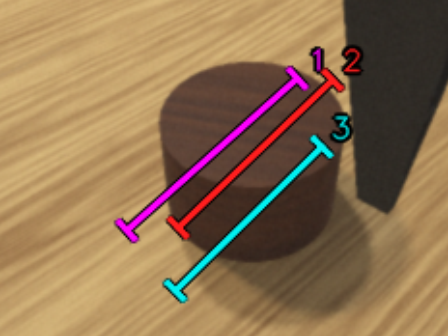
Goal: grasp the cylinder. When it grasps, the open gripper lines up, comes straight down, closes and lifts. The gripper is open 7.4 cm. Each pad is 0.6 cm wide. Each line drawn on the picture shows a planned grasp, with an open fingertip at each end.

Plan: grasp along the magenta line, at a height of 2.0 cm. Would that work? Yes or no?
Yes
